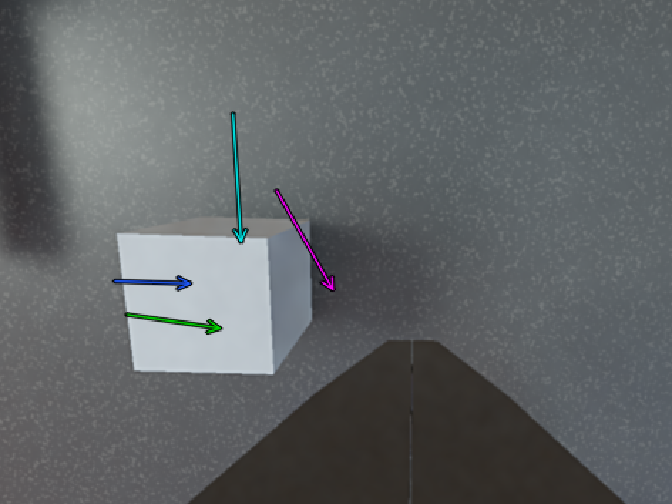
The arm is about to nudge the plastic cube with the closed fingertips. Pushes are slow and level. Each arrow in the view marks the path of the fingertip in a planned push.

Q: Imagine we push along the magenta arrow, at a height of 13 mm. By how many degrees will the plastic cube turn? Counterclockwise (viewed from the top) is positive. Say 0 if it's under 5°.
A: -45
